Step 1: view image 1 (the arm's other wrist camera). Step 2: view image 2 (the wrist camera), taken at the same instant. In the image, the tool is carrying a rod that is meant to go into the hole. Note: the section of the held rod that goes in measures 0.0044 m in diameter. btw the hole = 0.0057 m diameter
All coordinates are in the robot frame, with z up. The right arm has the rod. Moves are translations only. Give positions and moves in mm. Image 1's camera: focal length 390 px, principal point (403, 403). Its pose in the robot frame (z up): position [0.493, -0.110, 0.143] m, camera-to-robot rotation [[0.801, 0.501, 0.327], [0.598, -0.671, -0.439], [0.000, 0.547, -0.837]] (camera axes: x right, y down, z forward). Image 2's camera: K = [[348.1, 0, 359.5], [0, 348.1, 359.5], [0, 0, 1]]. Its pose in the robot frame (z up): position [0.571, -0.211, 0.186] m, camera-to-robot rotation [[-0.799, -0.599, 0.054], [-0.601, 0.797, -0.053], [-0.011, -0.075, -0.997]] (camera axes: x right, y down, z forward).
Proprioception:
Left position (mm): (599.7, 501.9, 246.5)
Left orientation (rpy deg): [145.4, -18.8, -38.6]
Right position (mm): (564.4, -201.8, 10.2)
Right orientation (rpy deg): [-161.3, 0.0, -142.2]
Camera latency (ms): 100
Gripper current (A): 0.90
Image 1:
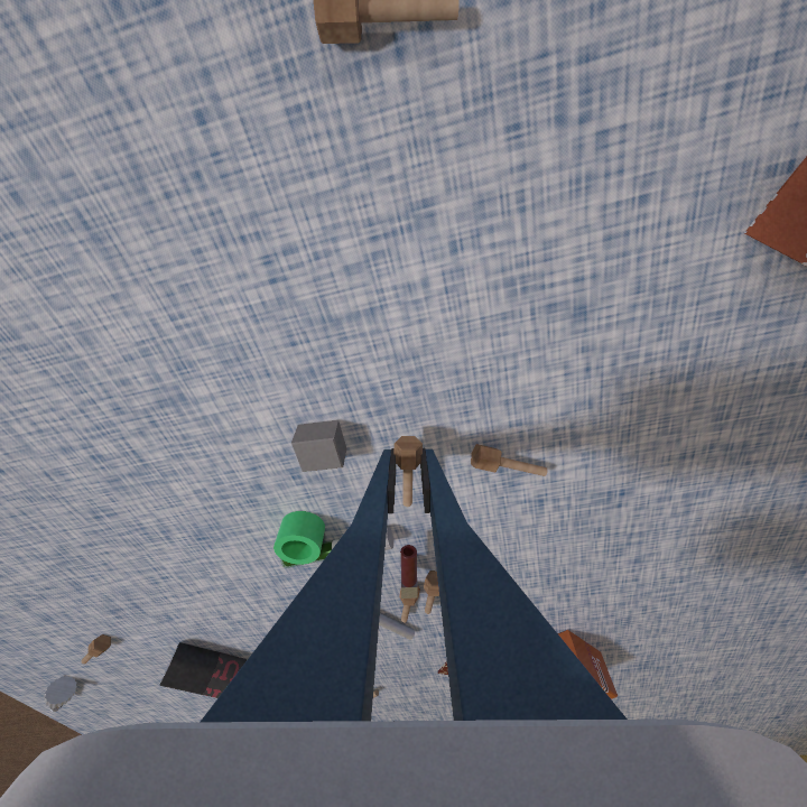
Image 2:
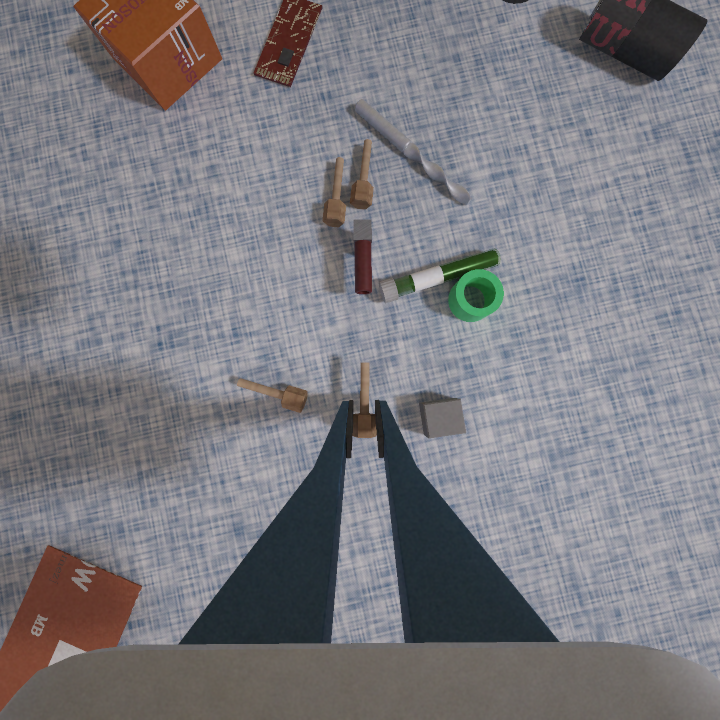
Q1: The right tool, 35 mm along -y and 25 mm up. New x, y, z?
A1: (564.4, -236.8, 35.2)
